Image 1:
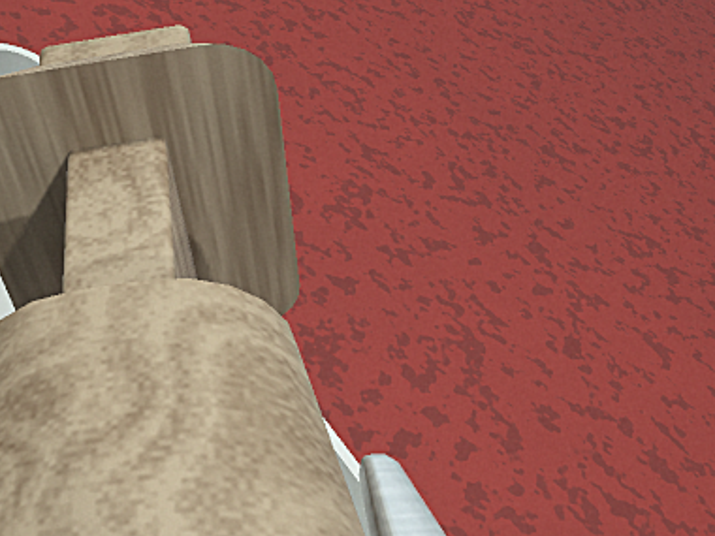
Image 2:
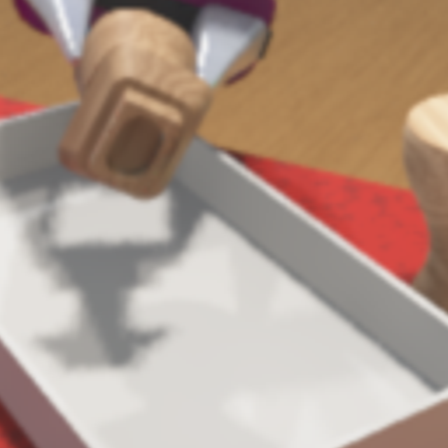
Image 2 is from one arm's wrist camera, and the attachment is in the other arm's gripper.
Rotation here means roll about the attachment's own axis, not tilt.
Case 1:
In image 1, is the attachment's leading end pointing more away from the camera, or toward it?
away
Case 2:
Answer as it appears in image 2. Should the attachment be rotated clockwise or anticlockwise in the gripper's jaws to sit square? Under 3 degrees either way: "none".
anticlockwise
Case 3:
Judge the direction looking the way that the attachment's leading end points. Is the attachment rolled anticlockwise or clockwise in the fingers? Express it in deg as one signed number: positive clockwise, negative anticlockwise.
-8
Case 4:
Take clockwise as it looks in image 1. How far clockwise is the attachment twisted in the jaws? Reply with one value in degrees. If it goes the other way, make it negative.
-8
